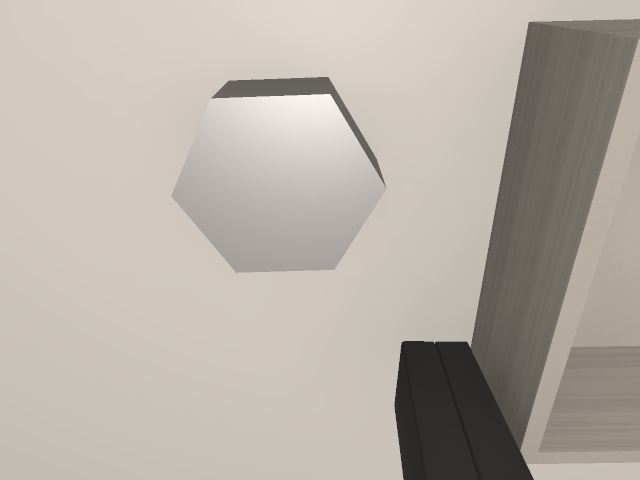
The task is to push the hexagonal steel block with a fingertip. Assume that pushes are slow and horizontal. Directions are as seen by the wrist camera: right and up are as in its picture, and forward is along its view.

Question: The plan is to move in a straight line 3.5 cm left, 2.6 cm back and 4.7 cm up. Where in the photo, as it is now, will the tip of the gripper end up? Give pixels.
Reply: (289, 184)

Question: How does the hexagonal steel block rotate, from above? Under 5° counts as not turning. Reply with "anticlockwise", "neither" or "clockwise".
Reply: neither

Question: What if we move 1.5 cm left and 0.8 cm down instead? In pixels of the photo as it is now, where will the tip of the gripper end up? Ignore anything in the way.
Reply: (372, 404)

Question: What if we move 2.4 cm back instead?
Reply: (456, 409)
